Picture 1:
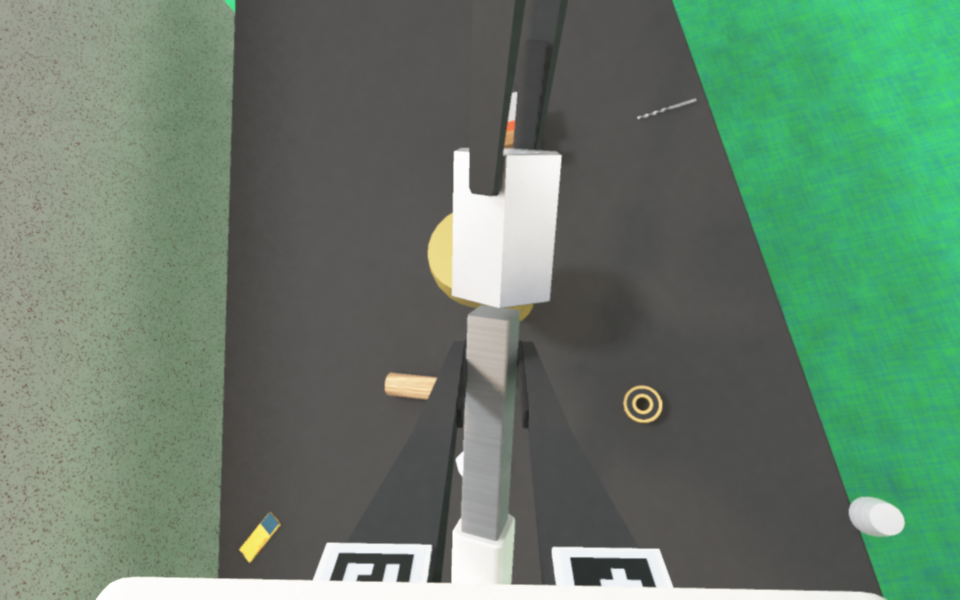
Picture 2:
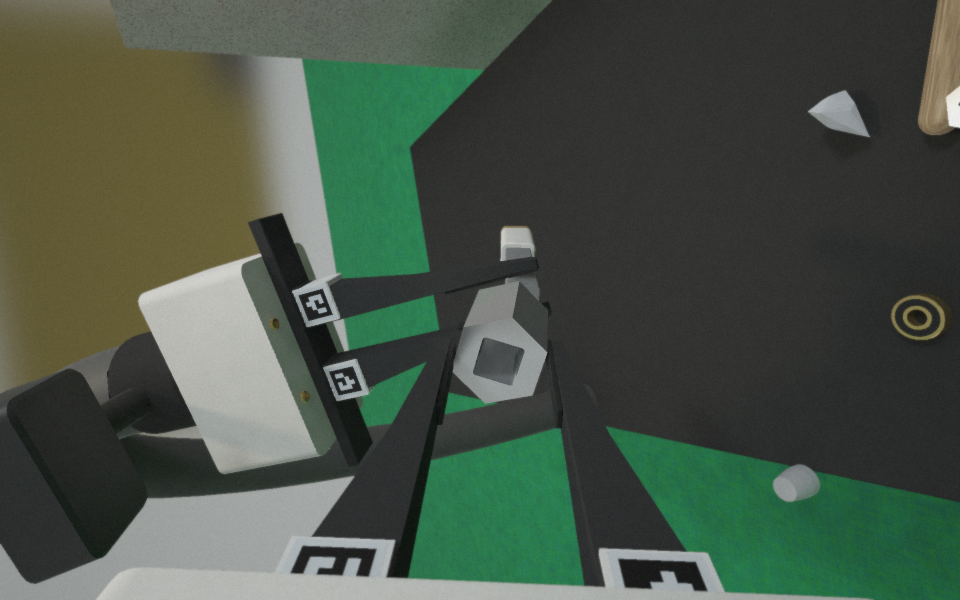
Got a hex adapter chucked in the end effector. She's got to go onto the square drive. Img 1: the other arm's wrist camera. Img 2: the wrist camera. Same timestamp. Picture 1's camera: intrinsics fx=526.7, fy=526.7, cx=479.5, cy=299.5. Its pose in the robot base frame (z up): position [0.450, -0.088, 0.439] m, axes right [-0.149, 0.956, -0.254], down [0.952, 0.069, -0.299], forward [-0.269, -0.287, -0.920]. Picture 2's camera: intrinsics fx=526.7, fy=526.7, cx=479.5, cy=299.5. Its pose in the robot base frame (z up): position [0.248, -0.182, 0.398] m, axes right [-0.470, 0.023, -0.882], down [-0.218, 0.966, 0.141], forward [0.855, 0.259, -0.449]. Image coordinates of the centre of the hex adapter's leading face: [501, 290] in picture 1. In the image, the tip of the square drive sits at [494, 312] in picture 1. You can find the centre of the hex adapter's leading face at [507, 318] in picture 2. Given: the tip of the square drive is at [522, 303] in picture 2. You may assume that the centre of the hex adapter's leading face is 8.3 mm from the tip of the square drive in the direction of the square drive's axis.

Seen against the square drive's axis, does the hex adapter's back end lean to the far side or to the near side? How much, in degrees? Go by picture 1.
5 degrees to the near side
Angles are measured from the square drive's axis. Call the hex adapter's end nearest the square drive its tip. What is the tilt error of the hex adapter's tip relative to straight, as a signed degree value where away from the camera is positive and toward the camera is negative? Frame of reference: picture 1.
+5°
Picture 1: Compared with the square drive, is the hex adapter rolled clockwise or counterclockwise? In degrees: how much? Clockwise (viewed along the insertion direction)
15 degrees clockwise
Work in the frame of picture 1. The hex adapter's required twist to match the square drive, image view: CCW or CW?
CCW
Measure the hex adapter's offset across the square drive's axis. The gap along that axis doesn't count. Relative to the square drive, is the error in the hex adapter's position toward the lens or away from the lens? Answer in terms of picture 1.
Toward the lens
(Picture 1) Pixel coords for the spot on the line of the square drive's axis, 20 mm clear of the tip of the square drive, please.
[497, 245]
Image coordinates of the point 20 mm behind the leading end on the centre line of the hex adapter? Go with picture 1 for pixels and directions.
[504, 219]
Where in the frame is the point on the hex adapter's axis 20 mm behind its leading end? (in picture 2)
[503, 339]
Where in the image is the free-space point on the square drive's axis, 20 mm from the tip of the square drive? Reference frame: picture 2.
[523, 320]
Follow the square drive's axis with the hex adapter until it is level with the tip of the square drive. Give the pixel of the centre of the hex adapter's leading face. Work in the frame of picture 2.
[507, 311]
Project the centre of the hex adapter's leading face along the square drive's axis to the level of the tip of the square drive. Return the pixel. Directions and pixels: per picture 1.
[500, 318]
